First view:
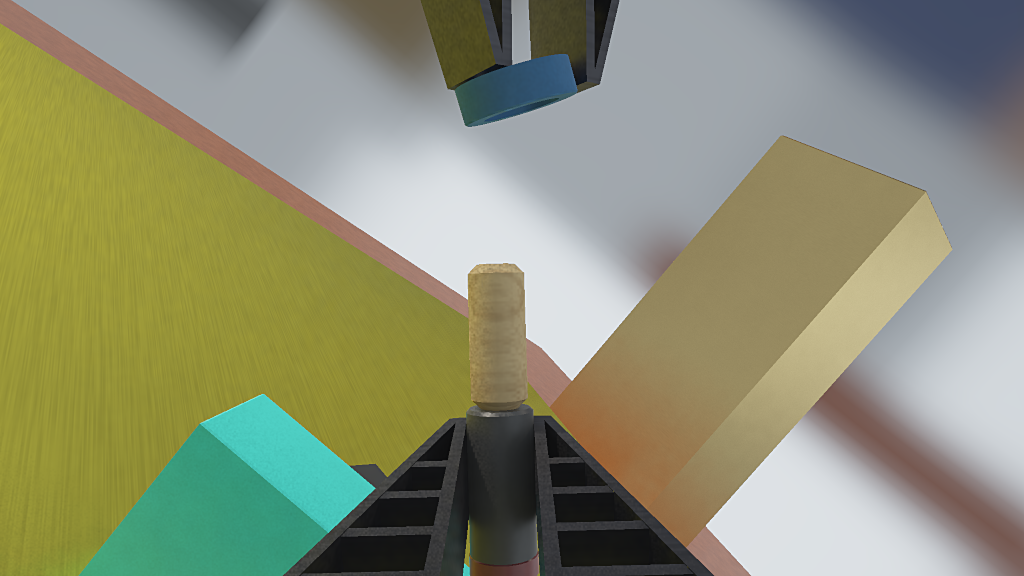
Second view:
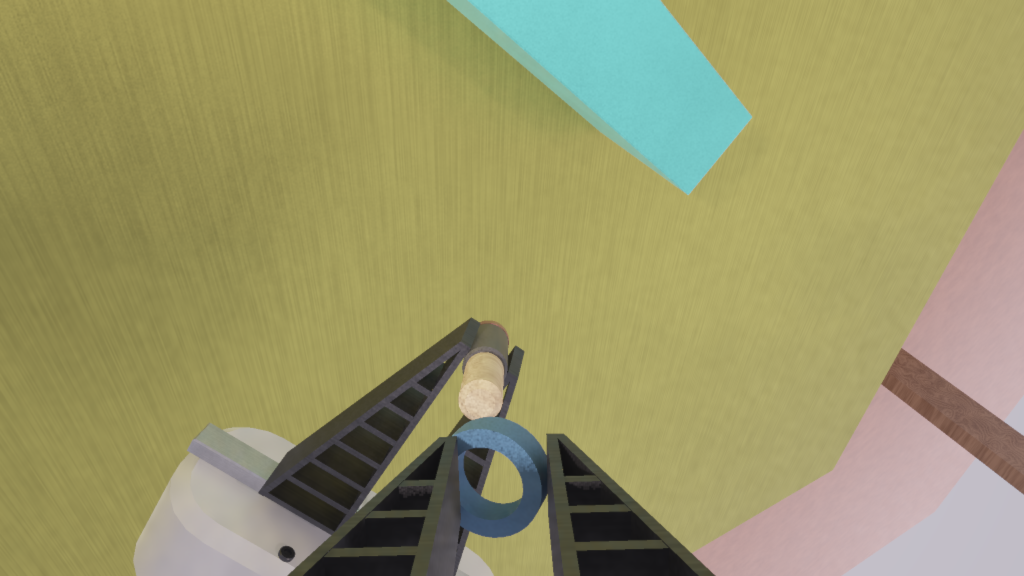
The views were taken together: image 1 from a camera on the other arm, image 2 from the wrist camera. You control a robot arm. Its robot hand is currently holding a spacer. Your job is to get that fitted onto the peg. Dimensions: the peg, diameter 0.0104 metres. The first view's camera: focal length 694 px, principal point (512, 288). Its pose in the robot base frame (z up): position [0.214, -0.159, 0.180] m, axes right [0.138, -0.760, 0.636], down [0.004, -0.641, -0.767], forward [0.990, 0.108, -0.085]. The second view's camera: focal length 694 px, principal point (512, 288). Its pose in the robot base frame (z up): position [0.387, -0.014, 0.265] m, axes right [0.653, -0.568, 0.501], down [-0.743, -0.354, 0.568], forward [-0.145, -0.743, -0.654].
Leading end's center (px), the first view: (521, 110)
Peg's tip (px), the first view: (495, 264)
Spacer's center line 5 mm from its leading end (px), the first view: (513, 82)
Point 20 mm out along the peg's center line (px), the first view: (492, 155)
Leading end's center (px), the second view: (497, 468)
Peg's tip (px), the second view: (480, 403)
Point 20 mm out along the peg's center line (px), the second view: (475, 437)
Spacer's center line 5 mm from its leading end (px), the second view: (488, 480)
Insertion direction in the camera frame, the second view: [0.00, -0.19, 0.98]
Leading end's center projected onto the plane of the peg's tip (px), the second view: (500, 415)
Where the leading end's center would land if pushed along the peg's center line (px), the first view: (525, 263)
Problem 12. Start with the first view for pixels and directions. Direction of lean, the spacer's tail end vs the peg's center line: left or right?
Left
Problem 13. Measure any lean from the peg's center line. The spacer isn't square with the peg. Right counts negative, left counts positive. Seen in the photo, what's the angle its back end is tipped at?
15°
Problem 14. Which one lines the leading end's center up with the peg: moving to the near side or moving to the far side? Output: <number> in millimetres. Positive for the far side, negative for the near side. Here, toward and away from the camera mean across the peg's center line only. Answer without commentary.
0
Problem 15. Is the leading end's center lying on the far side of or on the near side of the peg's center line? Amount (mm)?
0 mm
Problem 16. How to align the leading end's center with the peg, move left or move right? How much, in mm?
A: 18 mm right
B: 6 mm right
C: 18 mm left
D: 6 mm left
D
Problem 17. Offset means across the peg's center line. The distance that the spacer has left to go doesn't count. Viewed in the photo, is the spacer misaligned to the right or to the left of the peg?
Right
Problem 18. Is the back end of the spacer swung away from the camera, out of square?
No
